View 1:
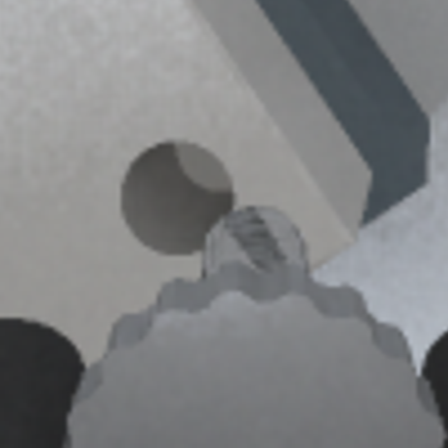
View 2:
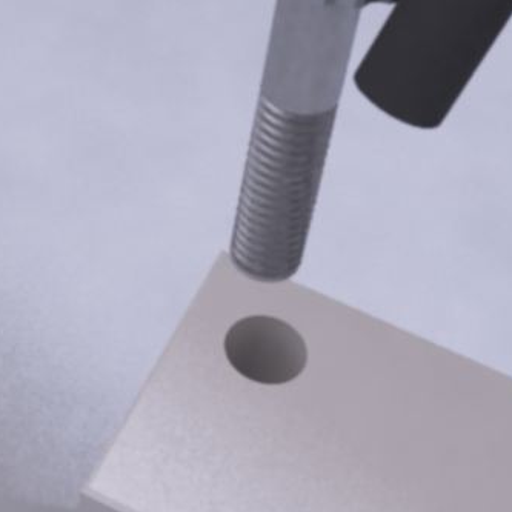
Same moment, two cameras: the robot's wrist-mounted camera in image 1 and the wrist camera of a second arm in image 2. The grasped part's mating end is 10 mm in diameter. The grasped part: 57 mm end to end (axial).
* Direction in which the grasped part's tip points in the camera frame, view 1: [-0.04, 0.00, 1.00]
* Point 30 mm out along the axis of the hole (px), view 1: [118, 268]
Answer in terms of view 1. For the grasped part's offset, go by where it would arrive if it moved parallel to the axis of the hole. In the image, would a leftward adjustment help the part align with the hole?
Yes
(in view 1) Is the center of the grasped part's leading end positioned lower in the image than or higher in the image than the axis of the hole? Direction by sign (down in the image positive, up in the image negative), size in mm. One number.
3.8
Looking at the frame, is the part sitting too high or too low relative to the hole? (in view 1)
Too low
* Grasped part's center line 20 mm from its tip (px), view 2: [288, 146]
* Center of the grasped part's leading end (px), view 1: [255, 256]
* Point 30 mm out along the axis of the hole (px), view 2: [314, 205]
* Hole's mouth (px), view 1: [177, 198]
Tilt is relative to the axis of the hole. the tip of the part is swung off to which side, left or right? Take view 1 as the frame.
left
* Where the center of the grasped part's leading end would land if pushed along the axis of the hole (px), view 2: [253, 293]
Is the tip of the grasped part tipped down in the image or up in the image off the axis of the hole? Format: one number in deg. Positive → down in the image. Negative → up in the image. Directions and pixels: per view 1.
-1.3
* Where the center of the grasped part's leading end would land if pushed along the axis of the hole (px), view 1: [264, 238]
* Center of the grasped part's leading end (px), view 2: [264, 258]
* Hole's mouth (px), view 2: [265, 349]
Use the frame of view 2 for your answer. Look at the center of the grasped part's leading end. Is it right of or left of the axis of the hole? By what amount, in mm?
3.9 mm left
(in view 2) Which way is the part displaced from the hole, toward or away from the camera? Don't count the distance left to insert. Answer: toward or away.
away
